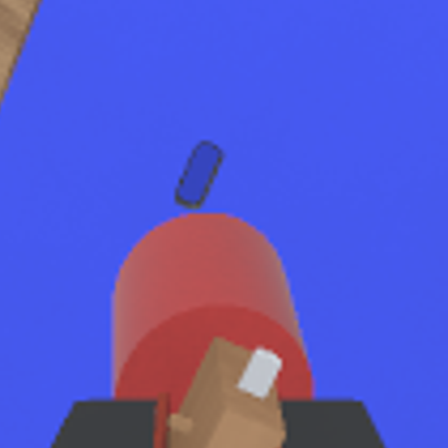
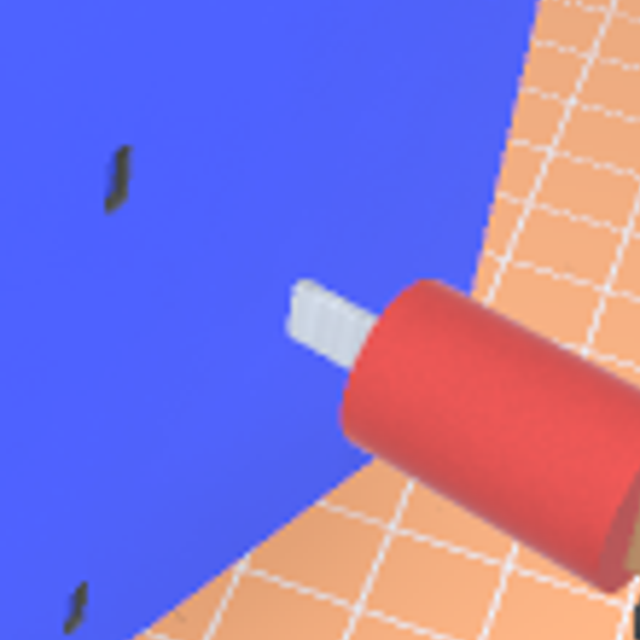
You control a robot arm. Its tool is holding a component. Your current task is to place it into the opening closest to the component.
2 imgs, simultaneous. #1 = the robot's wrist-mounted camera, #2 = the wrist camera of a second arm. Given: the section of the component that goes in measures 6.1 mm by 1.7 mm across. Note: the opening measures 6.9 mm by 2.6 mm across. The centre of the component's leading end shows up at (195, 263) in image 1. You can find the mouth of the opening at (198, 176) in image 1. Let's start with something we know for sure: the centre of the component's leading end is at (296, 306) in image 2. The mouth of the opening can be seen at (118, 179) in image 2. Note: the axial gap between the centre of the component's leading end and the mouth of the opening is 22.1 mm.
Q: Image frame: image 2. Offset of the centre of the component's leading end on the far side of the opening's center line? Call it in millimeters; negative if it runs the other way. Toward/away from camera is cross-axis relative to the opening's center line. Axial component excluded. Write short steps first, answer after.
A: Image 2: leading end at (296, 306), opening at (118, 179)
Image 1: leading end at (195, 263), opening at (198, 176)
Let g be the gap along the axis, d the offset away from image 2's camera, and s the offset downward in image 2
s ≈ 1.0 mm
In image 2 it looks 19.9 mm out along the axis: 0.86 g + 0.52 d = 19.9
In image 1 it looks 8.4 mm out along the axis: 0.29 g + 0.88 d + 0.38 s = 8.4
Solving: g = 22.0 mm, d = 1.9 mm
=> 1.9
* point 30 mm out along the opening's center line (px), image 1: (196, 269)
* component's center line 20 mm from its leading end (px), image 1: (204, 332)
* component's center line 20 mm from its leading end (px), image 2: (478, 409)
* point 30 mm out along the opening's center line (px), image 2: (361, 335)
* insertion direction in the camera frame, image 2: [-0.70, -0.47, 0.54]
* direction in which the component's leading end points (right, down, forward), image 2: [-0.72, -0.42, 0.55]
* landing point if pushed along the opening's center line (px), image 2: (121, 193)
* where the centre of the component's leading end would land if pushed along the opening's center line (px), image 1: (197, 195)
